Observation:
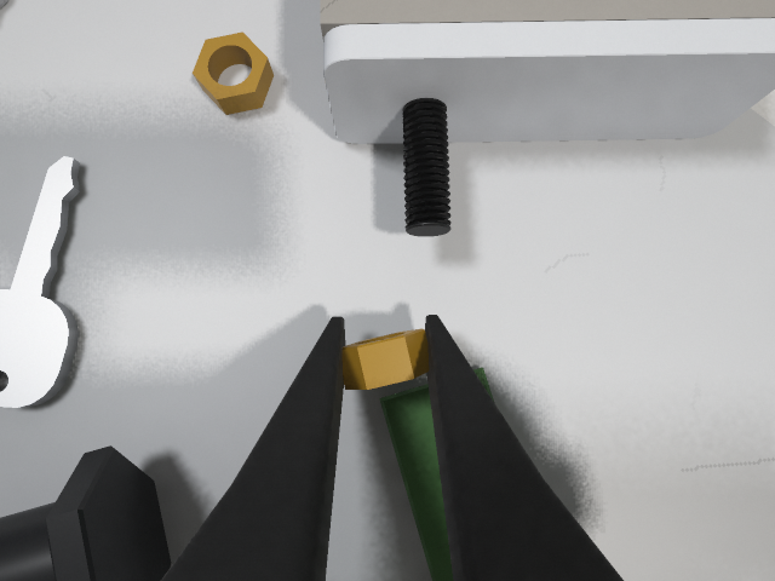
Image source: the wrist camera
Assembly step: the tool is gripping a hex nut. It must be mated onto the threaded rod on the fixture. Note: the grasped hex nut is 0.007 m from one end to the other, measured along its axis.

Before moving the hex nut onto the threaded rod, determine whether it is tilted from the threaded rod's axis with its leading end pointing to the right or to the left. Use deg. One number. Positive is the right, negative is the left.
-12
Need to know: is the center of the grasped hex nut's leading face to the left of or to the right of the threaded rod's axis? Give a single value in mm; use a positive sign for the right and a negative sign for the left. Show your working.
Leading end at (380, 338), threaded rod at (428, 231)
Gap along the axis ≈ 18.0 mm
Pushed straight on, it lands at (378, 231)
Its miss has a component of 49.7 px to the left
Scale that way ≈ 5.94 px/mm
Offset = 49.7 / 5.94 = 8.4 mm
Final answer: -8.4
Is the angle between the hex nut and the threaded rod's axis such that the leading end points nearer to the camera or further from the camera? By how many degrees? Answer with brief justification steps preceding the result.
If it were straight, the hex nut would be seen about 85° from end-on
It's seen about 93° from end-on
Its back end leans 93 - 85 = 8° further from the camera, so its leading end points nearer to the camera
Final answer: 8° nearer
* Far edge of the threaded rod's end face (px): (427, 237)
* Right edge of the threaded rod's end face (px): (451, 230)
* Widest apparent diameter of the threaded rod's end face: 45 px
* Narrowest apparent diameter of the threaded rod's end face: 12 px
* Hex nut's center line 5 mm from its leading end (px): (387, 368)
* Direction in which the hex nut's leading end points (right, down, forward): [-0.23, -0.97, 0.02]
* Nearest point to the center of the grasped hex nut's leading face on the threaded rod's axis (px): (431, 337)
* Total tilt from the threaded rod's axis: 14°
